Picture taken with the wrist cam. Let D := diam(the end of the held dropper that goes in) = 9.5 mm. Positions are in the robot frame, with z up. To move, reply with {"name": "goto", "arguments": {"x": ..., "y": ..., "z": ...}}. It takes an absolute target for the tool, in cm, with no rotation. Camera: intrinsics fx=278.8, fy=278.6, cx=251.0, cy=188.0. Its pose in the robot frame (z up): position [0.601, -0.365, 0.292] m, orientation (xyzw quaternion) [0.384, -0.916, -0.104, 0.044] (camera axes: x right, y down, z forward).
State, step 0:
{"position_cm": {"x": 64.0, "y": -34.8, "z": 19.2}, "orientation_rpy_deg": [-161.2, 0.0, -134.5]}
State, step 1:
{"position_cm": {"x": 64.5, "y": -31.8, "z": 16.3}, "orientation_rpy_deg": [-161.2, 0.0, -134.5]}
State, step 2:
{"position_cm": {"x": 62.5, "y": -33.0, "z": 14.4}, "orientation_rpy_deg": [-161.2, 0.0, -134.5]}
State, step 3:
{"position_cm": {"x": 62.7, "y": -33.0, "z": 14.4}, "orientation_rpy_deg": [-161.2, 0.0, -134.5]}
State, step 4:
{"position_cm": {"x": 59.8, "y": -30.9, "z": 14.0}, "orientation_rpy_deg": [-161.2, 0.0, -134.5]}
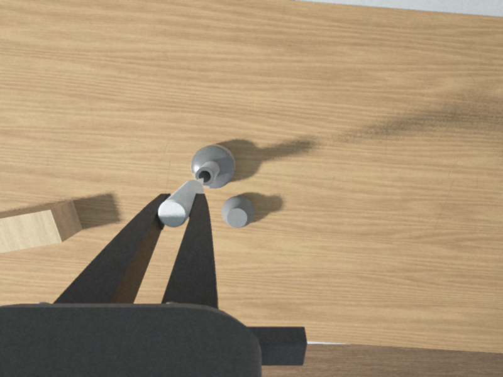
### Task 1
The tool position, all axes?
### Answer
{"x": 59.8, "y": -30.9, "z": 14.0}
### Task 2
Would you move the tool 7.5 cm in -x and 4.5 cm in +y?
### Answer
{"name": "goto", "arguments": {"x": 52.3, "y": -26.4, "z": 14.0}}
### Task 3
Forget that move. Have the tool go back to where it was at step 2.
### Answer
{"name": "goto", "arguments": {"x": 62.5, "y": -33.0, "z": 14.4}}
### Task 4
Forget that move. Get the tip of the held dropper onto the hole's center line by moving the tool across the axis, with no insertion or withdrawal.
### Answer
{"name": "goto", "arguments": {"x": 59.8, "y": -30.9, "z": 14.0}}
